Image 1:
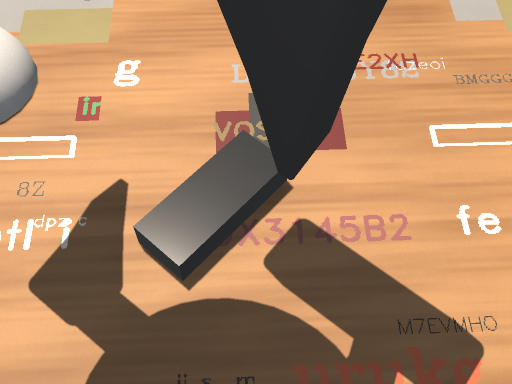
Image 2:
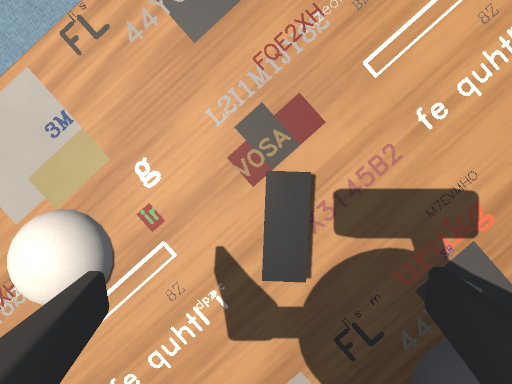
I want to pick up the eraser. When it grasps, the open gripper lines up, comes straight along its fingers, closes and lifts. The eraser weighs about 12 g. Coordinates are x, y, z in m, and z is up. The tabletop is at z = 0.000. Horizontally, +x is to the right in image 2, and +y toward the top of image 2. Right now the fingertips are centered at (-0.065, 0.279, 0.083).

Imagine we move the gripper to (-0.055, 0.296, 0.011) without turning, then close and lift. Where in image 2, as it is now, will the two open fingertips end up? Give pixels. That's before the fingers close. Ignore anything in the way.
(188, 213) and (382, 210)

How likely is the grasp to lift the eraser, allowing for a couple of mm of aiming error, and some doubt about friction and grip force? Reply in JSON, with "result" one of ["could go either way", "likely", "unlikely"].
{"result": "could go either way"}
